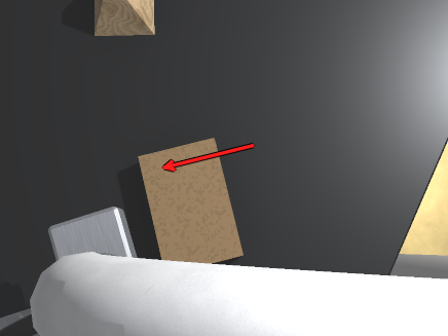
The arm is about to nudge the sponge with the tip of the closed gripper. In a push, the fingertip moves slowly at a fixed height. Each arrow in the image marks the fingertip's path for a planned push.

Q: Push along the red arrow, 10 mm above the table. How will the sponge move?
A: It slides, and turns counterclockwise by about 40° (seen from above).
